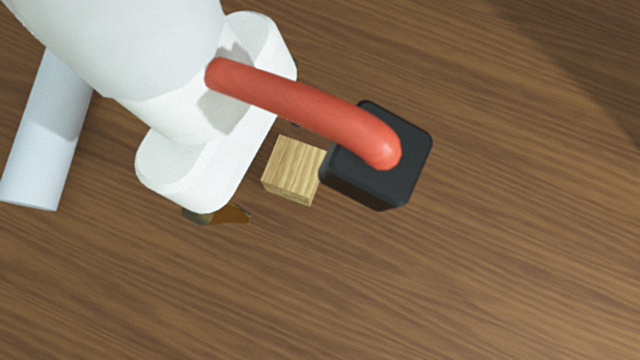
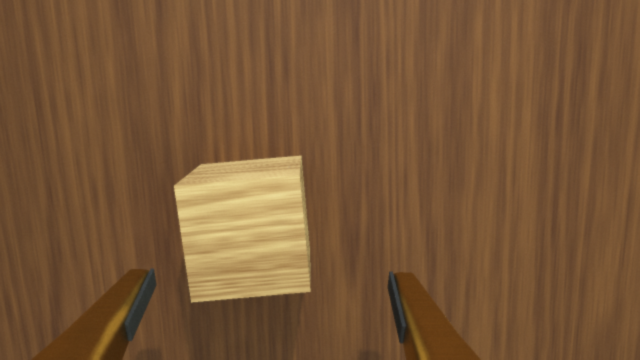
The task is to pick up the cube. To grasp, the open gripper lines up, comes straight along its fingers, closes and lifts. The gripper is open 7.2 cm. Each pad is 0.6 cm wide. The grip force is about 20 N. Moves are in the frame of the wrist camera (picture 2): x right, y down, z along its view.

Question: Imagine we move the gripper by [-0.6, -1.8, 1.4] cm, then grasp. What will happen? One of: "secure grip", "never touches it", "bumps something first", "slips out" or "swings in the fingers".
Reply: secure grip

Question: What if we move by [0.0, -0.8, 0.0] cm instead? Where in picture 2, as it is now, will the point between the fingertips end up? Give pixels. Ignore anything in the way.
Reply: [272, 252]
